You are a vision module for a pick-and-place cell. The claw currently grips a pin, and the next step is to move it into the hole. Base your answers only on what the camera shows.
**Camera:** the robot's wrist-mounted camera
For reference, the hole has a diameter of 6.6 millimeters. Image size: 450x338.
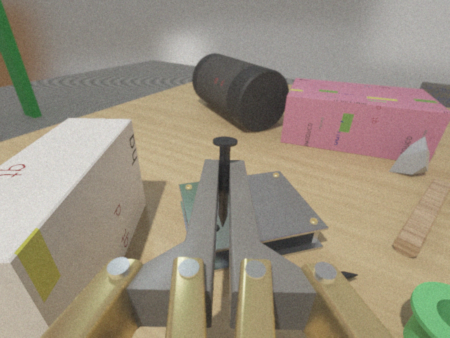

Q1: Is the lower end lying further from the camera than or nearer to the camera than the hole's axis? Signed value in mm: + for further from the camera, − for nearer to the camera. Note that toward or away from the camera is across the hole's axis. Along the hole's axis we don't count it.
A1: -10.7

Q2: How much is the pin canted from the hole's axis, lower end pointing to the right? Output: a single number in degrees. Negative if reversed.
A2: 0

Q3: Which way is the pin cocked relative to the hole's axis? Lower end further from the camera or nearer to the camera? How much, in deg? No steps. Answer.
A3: 5° nearer

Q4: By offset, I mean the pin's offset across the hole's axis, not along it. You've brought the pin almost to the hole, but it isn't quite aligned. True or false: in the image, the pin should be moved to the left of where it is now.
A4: True

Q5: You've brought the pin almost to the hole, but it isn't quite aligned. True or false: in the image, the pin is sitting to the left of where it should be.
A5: False

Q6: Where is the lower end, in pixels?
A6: (222, 226)

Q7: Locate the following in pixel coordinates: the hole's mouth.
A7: (213, 228)

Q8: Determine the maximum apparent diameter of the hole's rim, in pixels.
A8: 13

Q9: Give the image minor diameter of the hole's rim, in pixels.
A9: 9

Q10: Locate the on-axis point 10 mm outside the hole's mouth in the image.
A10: (213, 212)

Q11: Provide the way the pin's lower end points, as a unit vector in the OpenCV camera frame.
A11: [-0.03, 0.90, 0.43]

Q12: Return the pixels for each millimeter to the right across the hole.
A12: 2.0

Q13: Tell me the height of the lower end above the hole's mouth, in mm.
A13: 11.1

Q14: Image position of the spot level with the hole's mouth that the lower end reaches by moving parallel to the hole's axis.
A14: (222, 244)

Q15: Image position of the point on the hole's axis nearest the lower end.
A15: (213, 210)

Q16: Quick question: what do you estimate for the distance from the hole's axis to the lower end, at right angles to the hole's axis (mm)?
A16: 11.5
